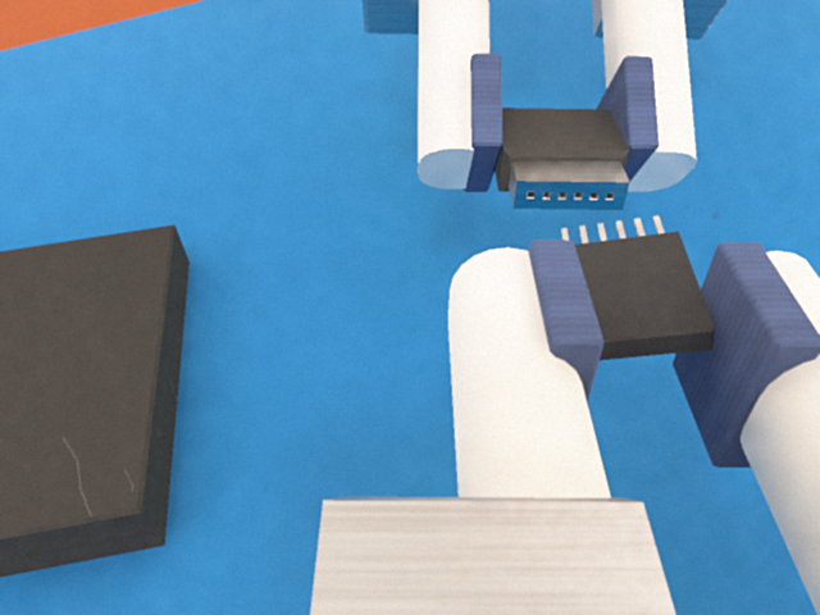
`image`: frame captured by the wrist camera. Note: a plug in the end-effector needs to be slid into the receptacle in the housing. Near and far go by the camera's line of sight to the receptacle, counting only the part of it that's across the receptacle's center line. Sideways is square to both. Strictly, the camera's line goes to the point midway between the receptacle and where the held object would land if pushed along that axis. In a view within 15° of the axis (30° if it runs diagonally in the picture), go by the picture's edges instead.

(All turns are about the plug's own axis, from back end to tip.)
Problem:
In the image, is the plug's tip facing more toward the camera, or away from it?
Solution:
away

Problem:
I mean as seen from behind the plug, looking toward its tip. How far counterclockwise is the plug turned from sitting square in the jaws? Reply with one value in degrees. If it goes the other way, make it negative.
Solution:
13

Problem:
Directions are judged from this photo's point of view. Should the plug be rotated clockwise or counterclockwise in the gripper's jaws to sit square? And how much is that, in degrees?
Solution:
13° clockwise
